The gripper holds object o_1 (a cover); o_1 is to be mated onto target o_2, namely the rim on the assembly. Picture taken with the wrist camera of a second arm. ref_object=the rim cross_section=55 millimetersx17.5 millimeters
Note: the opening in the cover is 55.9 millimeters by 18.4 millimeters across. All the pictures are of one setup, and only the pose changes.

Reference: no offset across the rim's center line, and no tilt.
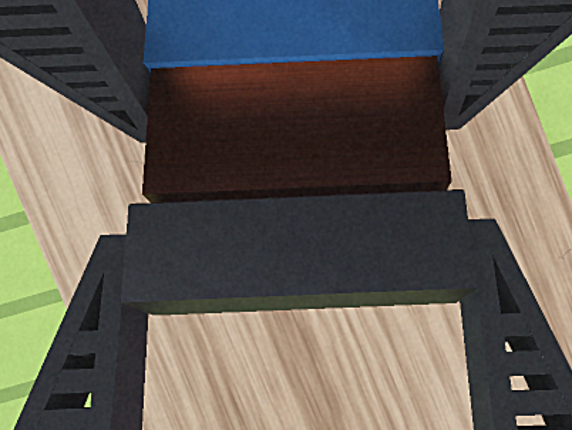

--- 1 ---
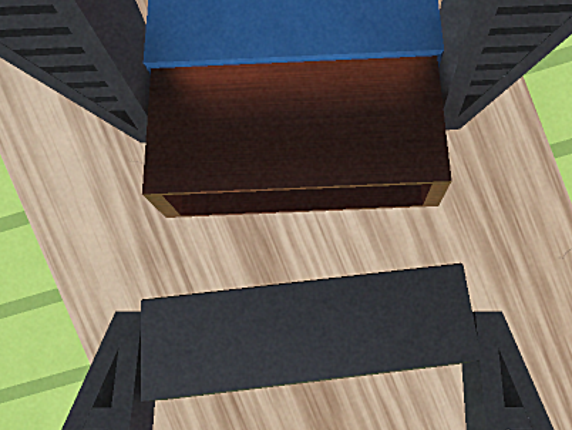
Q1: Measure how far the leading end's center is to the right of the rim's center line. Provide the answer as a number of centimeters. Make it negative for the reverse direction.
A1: +0.06
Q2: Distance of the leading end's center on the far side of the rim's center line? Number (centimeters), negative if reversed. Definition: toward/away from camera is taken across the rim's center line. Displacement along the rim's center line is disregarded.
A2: +1.03
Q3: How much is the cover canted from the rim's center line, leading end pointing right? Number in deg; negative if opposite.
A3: -4
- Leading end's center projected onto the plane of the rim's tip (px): [303, 213]

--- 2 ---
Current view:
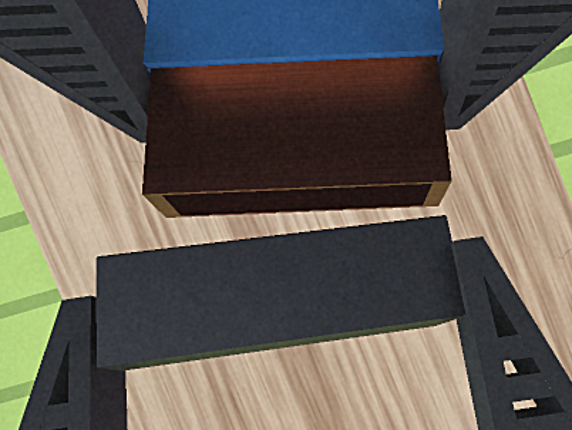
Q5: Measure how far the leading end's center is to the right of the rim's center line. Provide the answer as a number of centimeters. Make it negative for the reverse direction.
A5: -0.45
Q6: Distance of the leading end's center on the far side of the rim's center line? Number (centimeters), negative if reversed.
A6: -0.22
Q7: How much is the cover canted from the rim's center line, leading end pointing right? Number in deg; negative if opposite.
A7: -6
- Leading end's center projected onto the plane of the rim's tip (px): [275, 198]

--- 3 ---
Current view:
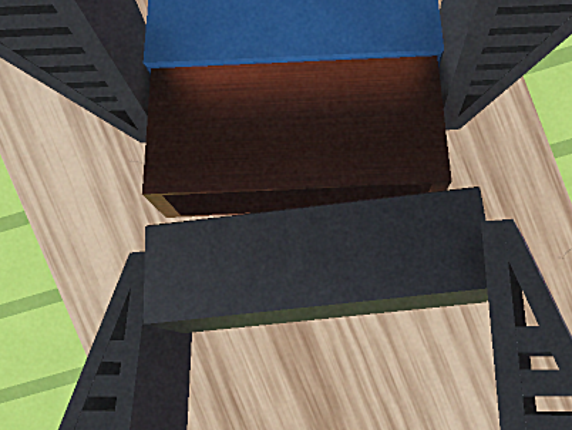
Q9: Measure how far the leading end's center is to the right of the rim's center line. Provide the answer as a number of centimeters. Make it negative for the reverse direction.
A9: +0.33
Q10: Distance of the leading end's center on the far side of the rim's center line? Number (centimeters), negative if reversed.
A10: -0.04
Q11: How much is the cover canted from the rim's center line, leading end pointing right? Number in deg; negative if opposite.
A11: -3
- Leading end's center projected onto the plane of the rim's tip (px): [316, 199]

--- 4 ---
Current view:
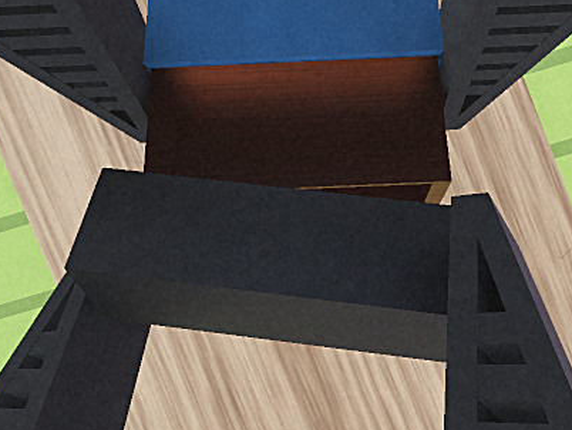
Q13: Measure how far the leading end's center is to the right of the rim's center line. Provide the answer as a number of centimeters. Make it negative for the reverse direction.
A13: -0.13
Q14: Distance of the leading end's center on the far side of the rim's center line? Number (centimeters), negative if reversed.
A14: -1.53
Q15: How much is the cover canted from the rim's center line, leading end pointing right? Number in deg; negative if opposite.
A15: +10
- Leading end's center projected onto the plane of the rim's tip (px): [291, 176]

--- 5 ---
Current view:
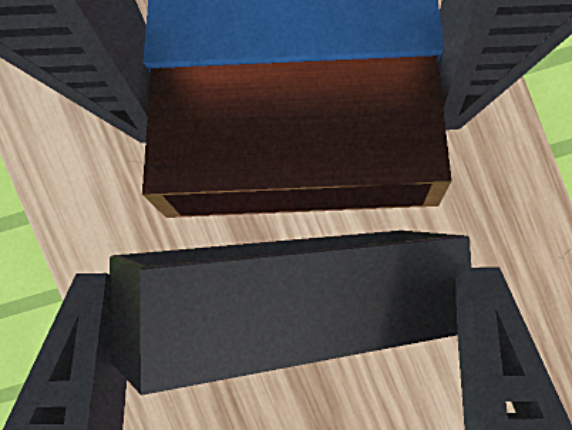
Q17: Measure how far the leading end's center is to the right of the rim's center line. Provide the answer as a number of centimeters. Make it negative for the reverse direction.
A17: -0.05
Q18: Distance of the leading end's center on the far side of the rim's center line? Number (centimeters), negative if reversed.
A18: -0.86
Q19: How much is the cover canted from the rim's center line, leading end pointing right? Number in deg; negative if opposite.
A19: -1
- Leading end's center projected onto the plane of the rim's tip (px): [296, 187]

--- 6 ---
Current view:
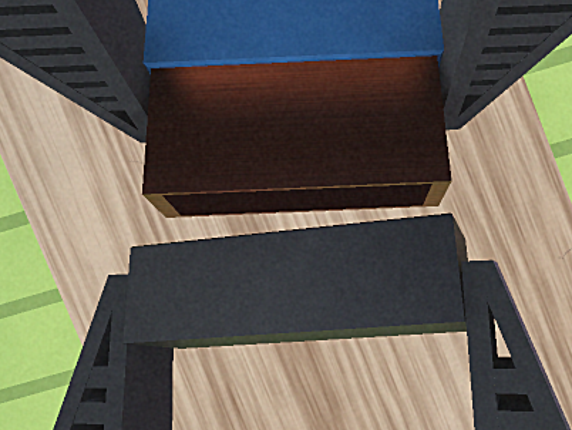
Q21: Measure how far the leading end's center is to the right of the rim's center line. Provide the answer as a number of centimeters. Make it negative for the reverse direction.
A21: 0.00
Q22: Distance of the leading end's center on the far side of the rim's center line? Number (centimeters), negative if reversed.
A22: +0.04
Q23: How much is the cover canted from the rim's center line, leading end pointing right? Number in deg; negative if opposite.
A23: 0
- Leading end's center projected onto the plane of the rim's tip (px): [299, 201]

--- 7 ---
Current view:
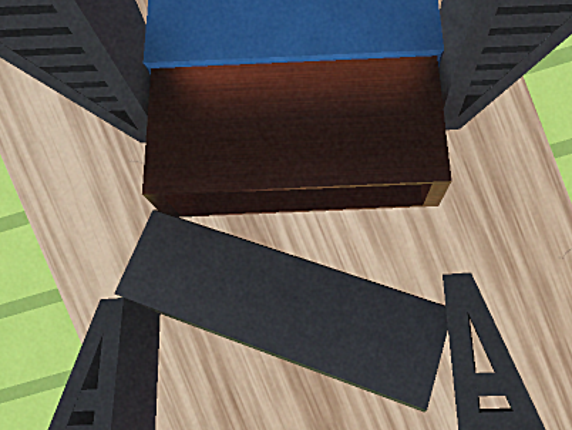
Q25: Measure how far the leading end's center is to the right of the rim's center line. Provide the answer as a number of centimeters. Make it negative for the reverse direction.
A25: +0.04
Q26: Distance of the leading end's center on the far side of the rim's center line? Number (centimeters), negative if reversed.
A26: +0.85
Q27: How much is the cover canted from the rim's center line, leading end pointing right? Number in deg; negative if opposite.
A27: +21
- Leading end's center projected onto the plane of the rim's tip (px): [301, 211]
